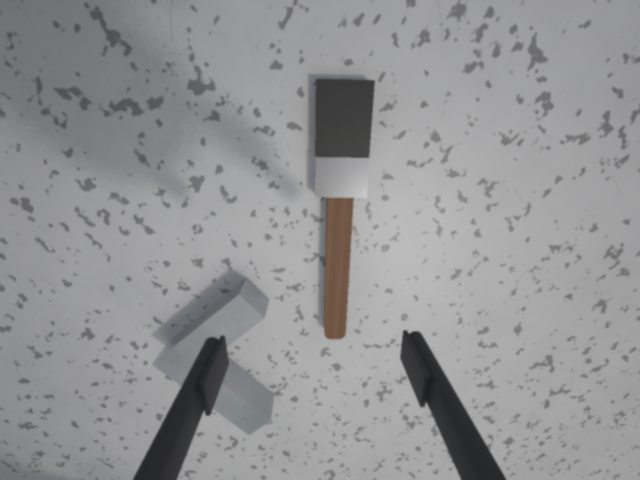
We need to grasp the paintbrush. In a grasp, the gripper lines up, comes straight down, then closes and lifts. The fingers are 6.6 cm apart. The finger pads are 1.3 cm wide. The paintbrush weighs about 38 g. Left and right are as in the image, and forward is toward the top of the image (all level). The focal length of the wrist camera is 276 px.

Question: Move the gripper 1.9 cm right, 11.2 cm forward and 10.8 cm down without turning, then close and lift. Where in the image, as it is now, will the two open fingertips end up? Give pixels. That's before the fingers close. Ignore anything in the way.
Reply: [287, 74] and [394, 74]

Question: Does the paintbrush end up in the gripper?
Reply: Yes

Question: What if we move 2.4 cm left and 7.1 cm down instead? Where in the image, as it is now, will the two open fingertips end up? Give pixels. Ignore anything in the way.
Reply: [220, 268] and [327, 266]
